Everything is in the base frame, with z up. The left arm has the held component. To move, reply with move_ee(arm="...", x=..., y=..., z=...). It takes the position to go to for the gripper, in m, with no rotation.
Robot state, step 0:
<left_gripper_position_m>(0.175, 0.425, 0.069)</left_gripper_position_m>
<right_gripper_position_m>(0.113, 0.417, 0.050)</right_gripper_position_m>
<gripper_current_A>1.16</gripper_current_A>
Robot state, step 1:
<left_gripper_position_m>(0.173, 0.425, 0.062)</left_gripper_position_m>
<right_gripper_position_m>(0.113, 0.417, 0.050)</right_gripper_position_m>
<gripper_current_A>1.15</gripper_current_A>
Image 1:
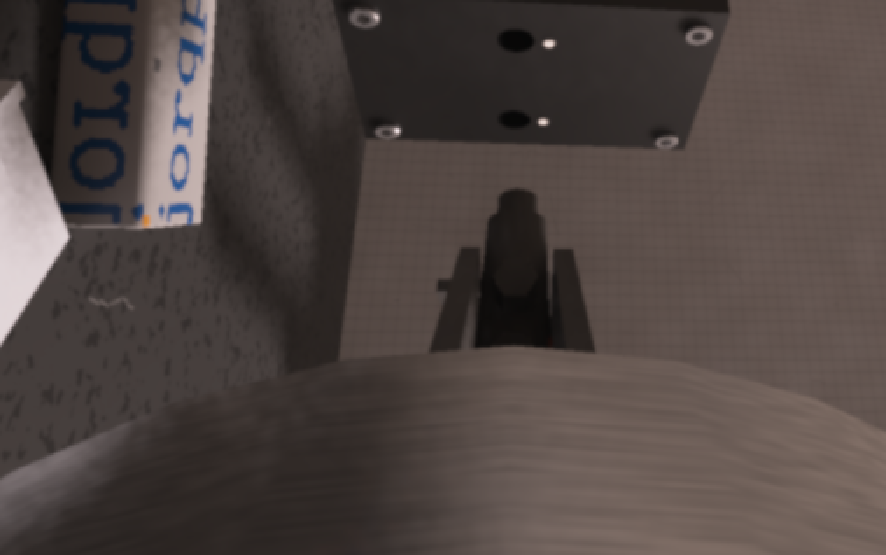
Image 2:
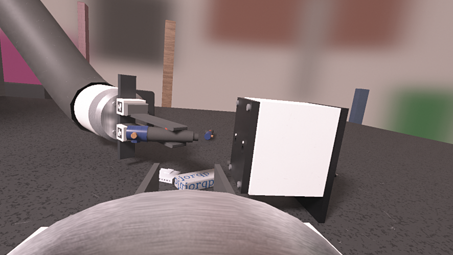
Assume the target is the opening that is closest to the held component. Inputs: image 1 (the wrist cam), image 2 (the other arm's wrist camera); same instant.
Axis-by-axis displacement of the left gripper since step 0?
(-0.002, 0.000, -0.007)

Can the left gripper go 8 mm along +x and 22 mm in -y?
move_ee(arm="left", x=0.181, y=0.403, z=0.062)
